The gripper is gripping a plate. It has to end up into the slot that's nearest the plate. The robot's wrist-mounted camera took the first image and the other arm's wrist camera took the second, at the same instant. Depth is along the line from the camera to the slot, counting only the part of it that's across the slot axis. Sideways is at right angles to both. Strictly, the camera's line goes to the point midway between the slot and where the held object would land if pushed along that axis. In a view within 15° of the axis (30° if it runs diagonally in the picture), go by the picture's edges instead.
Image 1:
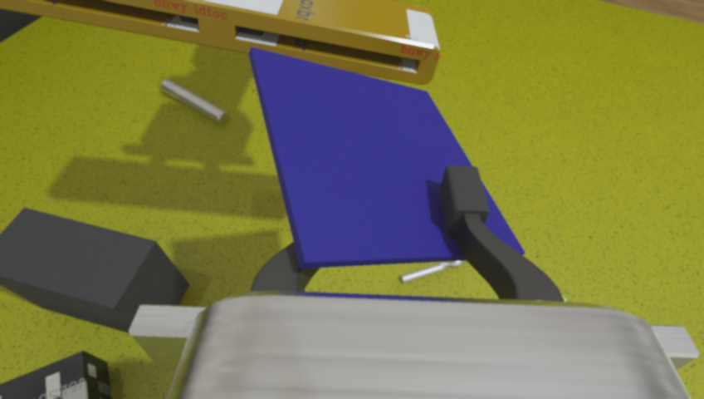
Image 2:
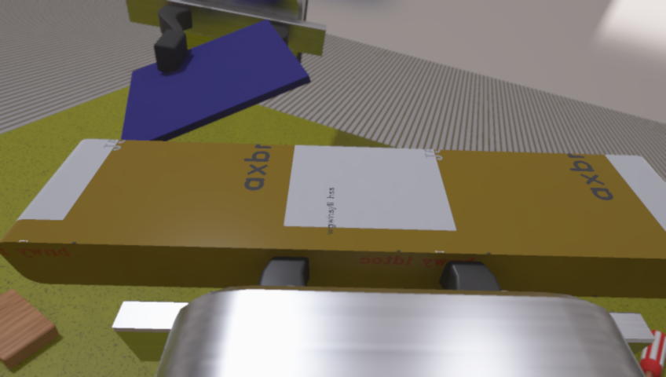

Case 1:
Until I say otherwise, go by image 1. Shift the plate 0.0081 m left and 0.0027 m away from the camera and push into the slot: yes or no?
No. Swing the plate's tail end 19.6° left and 6.2° toward the camera, pivoting on its leading end. Roll it 15.7° counterclockwise, as seen from its tail end. Then make that move, and guide it straight in.

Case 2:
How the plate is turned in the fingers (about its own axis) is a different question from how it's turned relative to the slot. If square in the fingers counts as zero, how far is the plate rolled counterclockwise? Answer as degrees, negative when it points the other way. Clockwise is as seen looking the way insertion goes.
-25.7
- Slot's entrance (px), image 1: [329, 49]
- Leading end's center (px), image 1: [348, 74]
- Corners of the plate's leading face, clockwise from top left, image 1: [251, 46], [426, 90], [422, 96], [249, 54]
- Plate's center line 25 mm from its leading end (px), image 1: [371, 125]
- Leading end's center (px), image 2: [217, 116]
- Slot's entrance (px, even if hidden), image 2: [230, 164]
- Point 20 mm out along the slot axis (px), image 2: [242, 126]
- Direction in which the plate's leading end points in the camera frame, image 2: [0.33, 0.60, -0.72]
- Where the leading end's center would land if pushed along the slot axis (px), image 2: [201, 156]
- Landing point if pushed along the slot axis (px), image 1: [351, 46]
